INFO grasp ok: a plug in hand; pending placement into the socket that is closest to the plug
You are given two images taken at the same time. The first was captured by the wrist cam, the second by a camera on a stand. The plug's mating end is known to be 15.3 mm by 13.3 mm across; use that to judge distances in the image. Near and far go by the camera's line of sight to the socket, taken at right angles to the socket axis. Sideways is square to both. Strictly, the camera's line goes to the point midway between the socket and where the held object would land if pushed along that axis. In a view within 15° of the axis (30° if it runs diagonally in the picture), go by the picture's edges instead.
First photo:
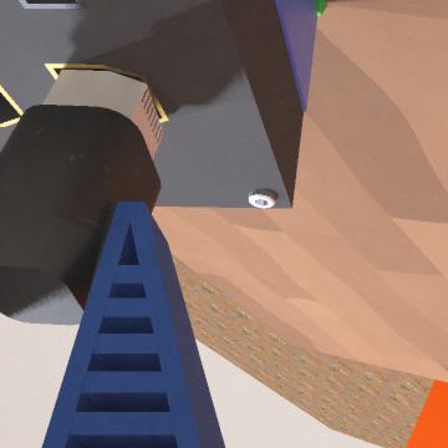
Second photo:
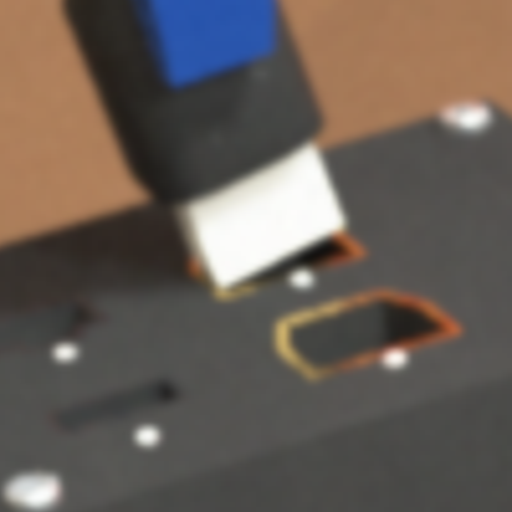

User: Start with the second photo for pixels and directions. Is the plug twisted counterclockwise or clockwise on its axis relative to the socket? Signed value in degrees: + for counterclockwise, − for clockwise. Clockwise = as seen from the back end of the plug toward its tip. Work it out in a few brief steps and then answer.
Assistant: Across its tip, its midline runs from (201, 267) to (321, 206)
Matched to the socket, that would run from (202, 268) to (321, 206)
So it's rolled about 2° clockwise
So: -2
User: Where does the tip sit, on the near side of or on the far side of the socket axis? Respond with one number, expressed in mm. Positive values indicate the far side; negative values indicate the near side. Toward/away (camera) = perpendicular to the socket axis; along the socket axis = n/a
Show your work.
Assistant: The second photo: tip at (261, 237), socket at (269, 254)
The first photo: tip at (117, 106), socket at (113, 98)
Let g be the gap along the axis, d the offset away from the second photo's camera, and s the offset to the right in the second photo
s ≈ -0.5 mm
In the second photo it looks 2.0 mm out along the axis: 0.92 g + 0.39 d = 2.0
In the first photo it looks 1.0 mm across the axis (right is positive): 0.98 d + 0.21 s = 1.0
Solving: g = 1.7 mm, d = 1.1 mm
So: 1.1
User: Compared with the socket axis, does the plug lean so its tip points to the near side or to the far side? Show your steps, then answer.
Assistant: Tip at (261, 237)
10 mm back along its center line: (231, 161)
If it were straight, that would be at (247, 154)
The difference has a component of 2.4 px to the near side
At about 3.35 px/mm, that's 2.4 / 3.35 = 0.7 mm
Its back end leans asin(0.7 / 10) = 4° that way, so its tip points to the far side
So: far side
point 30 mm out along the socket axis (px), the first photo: (69, 255)
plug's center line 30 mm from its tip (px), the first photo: (54, 244)
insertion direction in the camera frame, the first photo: [0.03, -0.89, 0.45]
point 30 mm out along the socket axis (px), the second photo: (226, 1)
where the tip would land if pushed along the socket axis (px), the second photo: (264, 251)
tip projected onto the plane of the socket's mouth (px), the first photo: (119, 98)
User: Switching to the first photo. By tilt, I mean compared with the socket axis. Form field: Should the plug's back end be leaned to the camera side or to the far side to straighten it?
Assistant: The back end should be leaned 10° to the far side.
